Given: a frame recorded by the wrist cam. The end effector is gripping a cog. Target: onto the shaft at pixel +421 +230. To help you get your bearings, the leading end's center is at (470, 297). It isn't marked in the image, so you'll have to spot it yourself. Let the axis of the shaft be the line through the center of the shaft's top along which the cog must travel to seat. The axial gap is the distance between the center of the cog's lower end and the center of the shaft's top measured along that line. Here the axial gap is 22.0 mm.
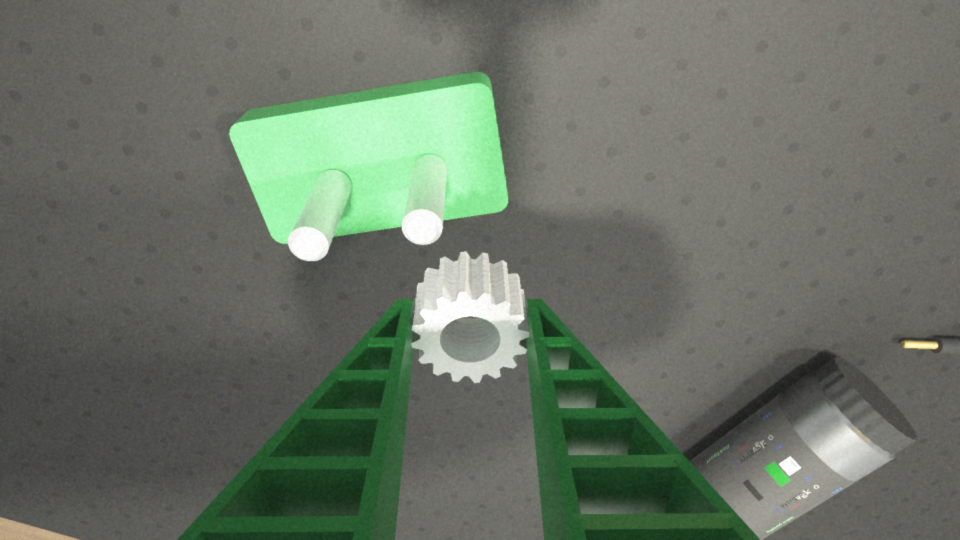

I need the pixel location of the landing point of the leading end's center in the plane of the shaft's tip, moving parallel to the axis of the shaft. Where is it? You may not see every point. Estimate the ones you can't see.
(470, 258)
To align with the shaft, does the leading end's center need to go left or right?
Left
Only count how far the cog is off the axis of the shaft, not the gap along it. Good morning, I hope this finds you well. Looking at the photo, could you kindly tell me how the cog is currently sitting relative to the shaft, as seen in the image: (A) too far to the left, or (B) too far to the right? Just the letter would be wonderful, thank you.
B
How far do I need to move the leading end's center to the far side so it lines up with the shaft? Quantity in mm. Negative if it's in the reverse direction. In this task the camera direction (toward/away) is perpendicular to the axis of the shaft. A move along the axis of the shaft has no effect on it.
-10
